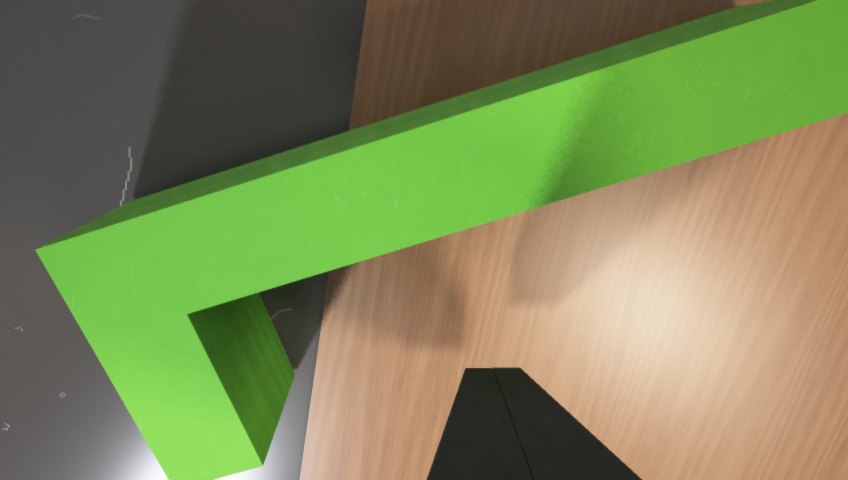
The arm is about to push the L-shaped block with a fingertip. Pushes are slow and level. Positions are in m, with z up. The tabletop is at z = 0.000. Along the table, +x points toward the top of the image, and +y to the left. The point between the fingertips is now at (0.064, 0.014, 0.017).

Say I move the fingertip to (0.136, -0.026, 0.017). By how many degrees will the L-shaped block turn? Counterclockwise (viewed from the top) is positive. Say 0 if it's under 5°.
13

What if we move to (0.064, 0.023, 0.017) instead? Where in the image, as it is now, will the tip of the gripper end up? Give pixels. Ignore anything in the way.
(451, 391)

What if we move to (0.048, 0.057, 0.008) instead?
(312, 428)

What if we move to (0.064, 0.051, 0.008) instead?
(329, 373)

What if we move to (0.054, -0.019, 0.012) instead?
(617, 414)

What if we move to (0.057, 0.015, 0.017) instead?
(482, 418)
